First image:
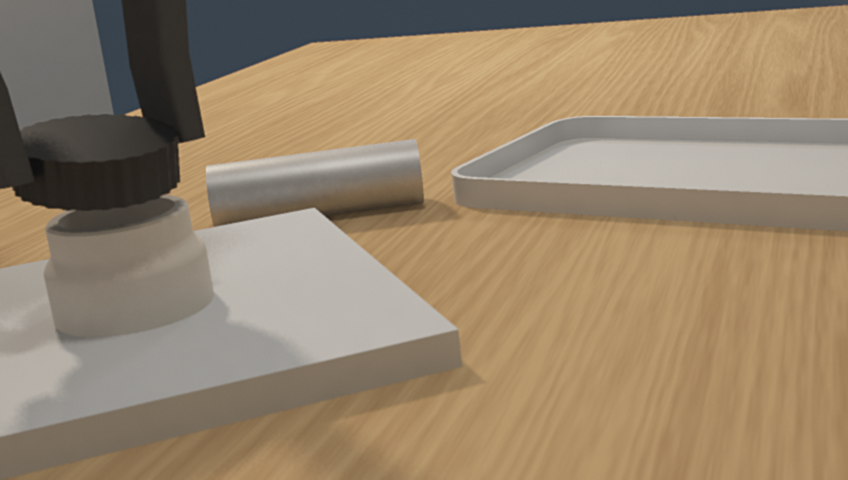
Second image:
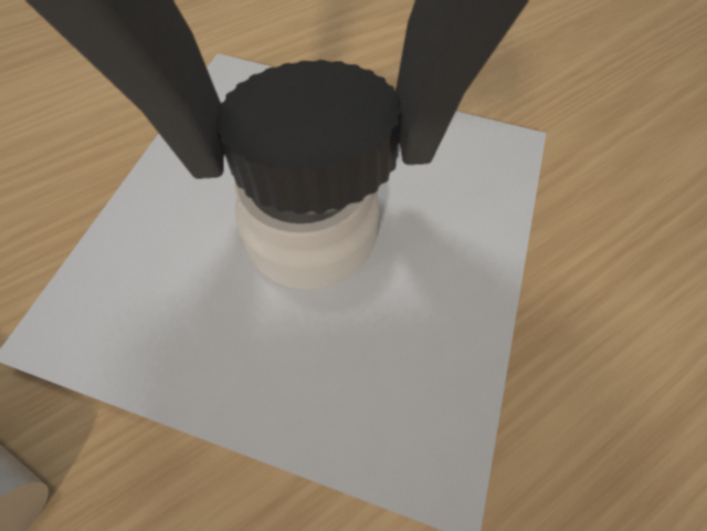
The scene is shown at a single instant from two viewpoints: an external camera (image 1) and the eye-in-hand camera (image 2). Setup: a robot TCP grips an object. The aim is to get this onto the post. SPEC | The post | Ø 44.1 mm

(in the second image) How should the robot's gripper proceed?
Tilt the object's top 9° closer to the camera, pivoting on its lower end. Move the object 4.2 mm left. Then push it straight on.
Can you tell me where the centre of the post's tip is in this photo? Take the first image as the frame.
[117, 212]
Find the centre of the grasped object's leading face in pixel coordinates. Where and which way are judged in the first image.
[98, 182]
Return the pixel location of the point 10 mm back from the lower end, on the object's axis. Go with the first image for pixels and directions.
[95, 151]
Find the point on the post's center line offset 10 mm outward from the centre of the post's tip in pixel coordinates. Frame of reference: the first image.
[111, 181]
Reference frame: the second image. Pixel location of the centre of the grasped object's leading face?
[314, 152]
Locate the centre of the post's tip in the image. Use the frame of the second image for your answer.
[303, 176]
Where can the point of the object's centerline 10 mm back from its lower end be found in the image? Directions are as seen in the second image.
[310, 123]
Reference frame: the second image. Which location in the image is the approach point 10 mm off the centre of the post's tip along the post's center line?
[300, 154]
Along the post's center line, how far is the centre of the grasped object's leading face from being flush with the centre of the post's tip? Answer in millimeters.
10.7 mm
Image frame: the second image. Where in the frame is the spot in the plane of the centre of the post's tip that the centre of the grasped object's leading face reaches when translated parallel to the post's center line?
[316, 175]
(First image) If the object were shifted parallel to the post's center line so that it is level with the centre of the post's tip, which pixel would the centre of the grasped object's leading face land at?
[104, 216]
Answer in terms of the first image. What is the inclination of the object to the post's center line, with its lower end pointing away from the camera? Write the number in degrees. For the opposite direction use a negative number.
7
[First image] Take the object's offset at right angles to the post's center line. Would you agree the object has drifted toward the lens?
Yes
